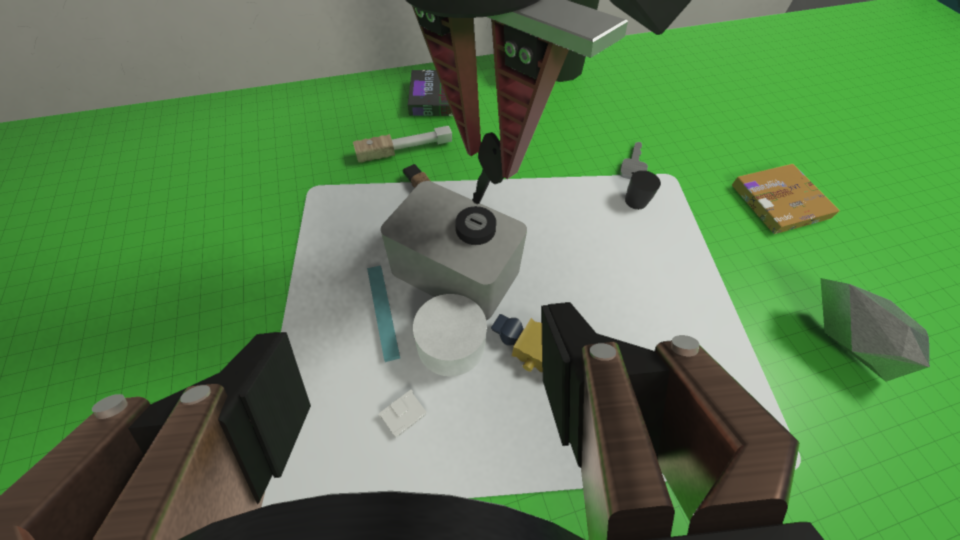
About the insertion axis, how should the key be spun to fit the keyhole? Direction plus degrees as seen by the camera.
CCW 30°

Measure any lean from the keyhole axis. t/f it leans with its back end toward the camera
true

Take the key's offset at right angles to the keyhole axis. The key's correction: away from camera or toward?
Toward the camera.

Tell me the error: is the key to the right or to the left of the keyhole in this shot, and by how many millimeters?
To the left, 1.6 millimeters

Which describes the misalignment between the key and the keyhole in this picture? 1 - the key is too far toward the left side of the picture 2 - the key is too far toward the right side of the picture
1

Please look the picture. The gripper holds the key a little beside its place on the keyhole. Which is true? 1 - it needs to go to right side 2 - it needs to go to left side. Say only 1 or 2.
1

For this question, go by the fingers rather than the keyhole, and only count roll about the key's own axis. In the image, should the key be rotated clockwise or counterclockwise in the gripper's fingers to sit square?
counterclockwise

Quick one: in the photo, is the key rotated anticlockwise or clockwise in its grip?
It's rotated clockwise in its grip.

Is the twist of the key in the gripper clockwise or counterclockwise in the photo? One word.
clockwise

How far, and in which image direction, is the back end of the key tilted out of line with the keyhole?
14° to the right
